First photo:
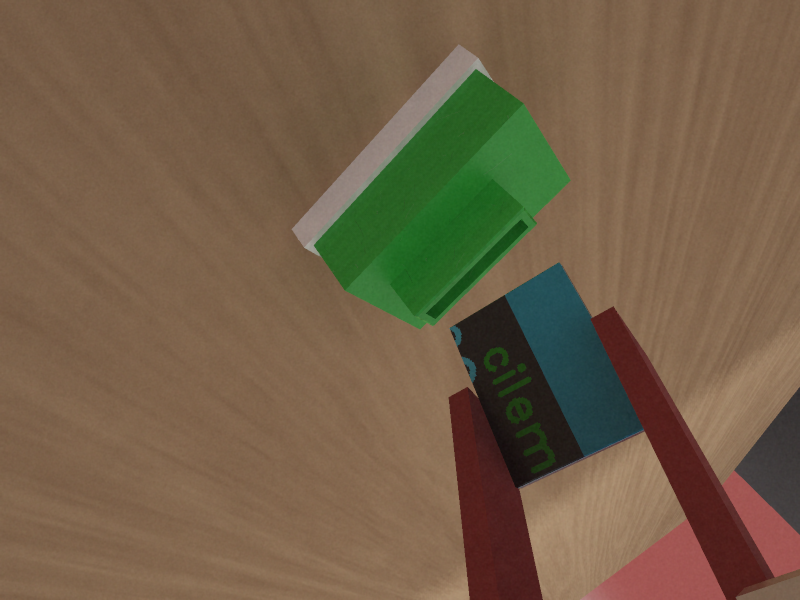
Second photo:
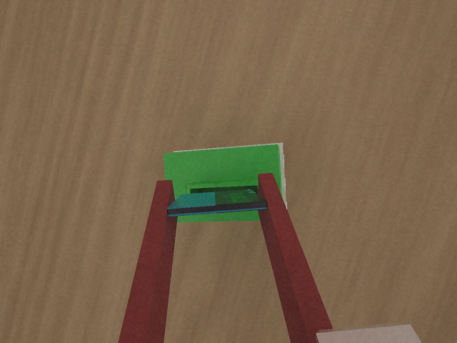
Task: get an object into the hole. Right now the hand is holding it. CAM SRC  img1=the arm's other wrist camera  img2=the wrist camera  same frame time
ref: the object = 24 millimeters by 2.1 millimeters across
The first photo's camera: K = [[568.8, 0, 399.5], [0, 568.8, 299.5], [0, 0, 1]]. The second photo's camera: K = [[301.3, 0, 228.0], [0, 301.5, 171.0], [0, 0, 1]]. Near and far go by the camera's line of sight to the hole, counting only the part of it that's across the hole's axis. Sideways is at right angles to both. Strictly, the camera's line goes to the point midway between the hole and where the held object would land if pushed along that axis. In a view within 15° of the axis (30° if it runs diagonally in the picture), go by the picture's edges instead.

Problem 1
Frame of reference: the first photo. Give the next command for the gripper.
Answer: Tilt the object's back end 15 degrees right, pivoting on its leading end. Then guide it straight in.
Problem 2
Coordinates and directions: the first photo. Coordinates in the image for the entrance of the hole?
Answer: [476, 270]
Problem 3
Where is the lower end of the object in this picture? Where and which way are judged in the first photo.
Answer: [504, 297]
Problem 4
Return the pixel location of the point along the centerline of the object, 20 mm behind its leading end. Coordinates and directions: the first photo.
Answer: [550, 391]
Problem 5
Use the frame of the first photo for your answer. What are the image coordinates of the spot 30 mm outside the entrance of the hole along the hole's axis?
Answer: [580, 382]
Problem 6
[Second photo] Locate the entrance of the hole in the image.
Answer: [223, 192]
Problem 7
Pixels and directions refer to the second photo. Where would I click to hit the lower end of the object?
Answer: [216, 194]
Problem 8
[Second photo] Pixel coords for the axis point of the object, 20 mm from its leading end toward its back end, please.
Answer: [217, 202]
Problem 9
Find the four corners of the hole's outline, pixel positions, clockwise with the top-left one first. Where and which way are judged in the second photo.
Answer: [189, 188], [257, 185], [258, 196], [190, 199]
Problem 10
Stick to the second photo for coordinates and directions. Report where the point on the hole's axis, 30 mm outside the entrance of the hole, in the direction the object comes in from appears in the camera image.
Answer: [198, 203]
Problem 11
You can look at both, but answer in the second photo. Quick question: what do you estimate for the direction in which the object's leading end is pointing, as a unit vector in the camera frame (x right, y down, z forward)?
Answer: [-0.05, -0.03, 1.00]
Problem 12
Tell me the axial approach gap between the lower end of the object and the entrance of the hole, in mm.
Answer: 8.5
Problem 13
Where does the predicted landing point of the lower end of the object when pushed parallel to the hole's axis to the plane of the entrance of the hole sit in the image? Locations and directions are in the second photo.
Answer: [222, 192]
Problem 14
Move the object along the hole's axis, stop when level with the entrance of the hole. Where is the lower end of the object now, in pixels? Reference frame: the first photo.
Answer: [478, 269]
